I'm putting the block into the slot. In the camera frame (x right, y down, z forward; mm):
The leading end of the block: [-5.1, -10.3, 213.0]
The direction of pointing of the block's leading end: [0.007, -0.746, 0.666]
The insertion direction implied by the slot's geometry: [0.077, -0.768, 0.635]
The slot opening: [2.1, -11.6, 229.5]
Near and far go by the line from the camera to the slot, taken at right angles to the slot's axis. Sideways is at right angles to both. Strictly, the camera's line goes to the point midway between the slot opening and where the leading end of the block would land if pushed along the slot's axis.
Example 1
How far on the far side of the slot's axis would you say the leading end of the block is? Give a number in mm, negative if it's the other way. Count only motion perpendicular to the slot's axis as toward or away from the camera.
-11.3
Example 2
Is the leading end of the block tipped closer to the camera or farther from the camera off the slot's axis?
Farther
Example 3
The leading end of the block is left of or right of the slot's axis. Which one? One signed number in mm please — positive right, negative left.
-7.1
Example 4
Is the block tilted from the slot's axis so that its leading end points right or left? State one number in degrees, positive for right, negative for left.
-4
